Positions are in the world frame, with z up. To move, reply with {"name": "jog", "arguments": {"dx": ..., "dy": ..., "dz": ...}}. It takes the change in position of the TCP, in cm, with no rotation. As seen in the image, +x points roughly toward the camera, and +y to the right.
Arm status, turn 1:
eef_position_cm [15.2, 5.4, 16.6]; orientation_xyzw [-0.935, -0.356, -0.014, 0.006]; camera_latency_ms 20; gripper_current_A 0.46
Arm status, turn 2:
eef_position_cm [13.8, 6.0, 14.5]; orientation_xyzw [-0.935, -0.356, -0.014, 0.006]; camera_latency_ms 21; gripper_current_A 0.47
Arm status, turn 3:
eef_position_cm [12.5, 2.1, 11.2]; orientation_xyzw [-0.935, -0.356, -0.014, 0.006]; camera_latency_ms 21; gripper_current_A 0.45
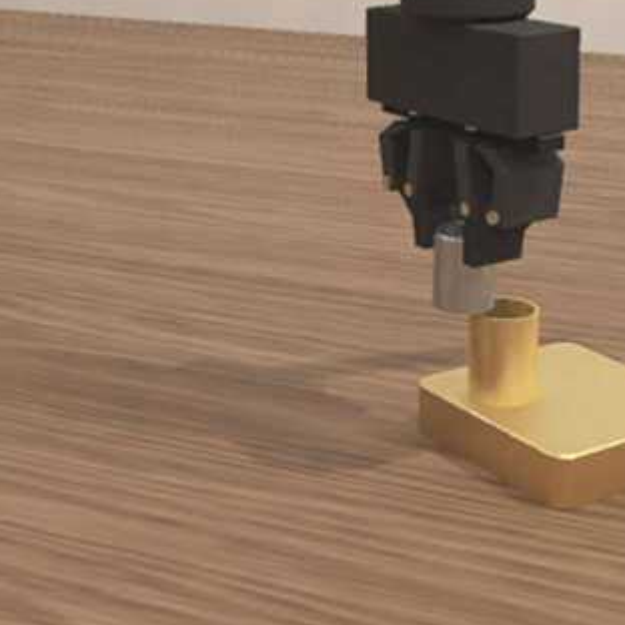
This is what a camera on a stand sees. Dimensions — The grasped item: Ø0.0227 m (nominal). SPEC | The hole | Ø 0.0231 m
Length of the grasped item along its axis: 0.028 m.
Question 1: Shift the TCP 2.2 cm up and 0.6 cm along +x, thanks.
{"name": "jog", "arguments": {"dx": 0.6, "dy": 0.0, "dz": 2.2}}

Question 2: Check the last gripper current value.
0.45 A
